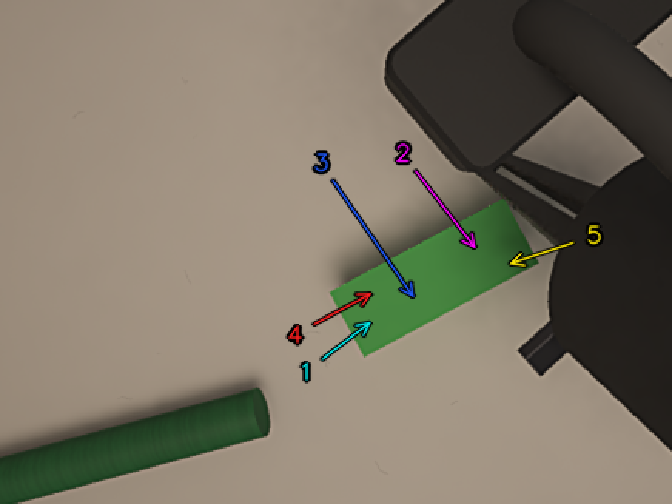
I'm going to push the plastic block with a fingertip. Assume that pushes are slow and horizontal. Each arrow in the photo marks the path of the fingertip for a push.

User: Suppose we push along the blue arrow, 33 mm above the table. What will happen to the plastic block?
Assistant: It slides, and turns counterclockwise by about 30° (seen from above).
